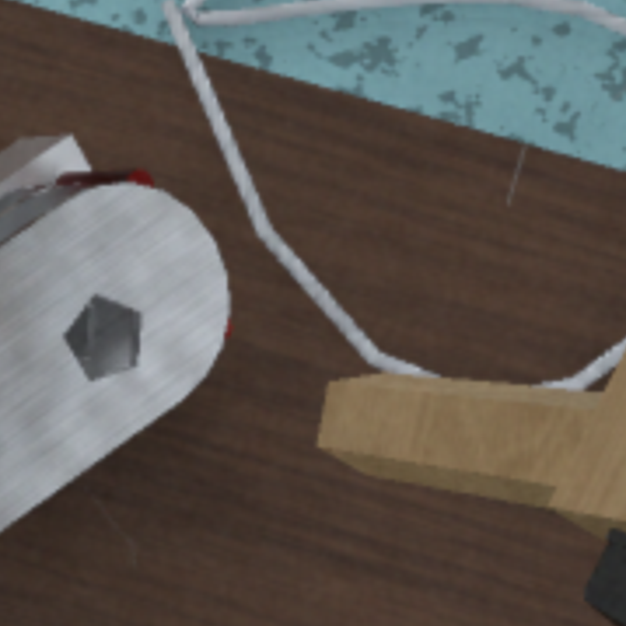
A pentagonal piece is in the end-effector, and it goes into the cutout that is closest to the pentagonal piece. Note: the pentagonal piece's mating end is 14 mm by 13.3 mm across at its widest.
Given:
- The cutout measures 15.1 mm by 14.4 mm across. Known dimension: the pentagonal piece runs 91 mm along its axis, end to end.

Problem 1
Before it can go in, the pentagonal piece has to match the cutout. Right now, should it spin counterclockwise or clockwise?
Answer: clockwise
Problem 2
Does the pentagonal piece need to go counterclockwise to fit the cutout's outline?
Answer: No
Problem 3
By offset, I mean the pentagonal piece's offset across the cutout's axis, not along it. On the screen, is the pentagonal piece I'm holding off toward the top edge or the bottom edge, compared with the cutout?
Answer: bottom
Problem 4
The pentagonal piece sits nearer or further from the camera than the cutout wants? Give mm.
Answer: Further, 5 mm.
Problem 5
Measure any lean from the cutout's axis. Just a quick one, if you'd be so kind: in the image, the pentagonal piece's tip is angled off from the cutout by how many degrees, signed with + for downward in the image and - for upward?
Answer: +2°
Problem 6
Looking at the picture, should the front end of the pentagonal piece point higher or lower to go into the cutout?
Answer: higher
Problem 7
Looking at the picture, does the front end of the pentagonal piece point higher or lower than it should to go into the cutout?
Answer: lower
